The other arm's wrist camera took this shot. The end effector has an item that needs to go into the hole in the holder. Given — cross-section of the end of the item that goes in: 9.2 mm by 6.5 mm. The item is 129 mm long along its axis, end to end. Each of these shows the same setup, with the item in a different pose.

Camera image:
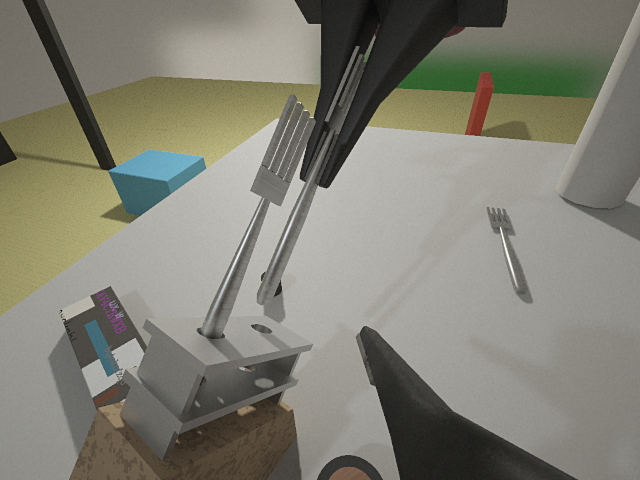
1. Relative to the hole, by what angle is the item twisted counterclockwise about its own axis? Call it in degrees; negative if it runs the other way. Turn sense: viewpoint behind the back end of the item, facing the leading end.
0

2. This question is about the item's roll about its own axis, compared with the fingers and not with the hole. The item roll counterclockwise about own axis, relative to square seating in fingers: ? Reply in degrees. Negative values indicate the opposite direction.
0

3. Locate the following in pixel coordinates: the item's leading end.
(261, 303)

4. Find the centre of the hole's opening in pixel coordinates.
(261, 328)

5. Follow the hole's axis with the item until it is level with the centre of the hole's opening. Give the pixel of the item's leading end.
(253, 323)

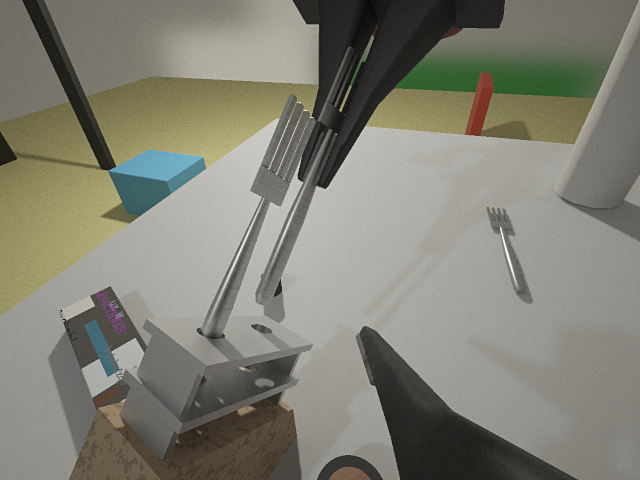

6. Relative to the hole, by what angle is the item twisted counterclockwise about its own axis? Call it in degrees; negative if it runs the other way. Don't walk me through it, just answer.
-21

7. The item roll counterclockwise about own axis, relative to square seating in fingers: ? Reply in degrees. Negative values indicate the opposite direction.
-21

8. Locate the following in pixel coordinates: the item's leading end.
(260, 303)

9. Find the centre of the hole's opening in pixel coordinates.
(261, 328)

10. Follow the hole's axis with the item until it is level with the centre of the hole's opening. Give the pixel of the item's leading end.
(252, 322)

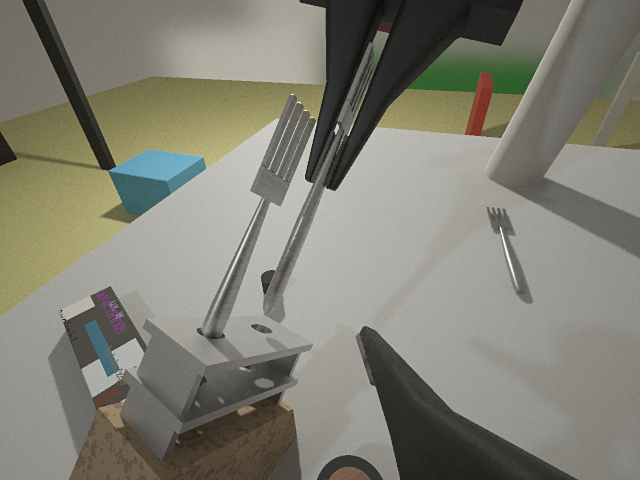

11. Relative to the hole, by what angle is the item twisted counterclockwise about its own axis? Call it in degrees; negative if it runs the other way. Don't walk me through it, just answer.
15

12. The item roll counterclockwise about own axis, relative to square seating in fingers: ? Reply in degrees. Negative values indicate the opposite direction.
0

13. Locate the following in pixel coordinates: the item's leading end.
(267, 310)

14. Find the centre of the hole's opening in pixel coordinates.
(261, 328)

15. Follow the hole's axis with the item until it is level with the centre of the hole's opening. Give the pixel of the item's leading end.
(259, 330)

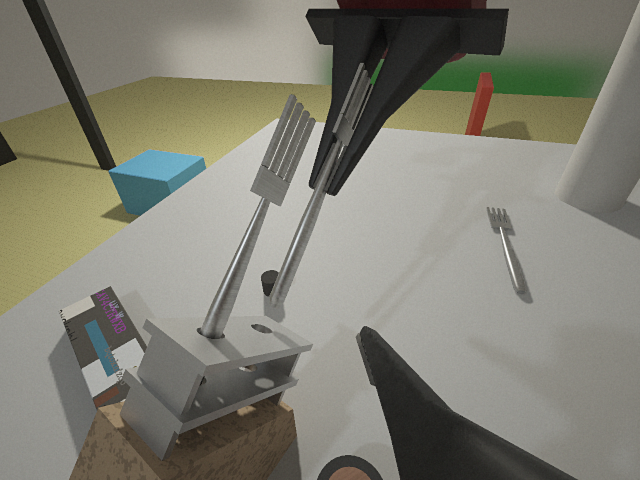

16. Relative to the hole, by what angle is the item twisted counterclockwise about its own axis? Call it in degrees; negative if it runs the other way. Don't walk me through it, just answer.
0

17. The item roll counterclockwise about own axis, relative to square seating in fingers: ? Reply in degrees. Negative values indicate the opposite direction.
0

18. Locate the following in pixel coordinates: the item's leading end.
(273, 306)

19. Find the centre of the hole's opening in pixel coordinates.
(261, 328)

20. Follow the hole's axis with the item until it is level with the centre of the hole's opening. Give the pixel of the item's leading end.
(266, 325)
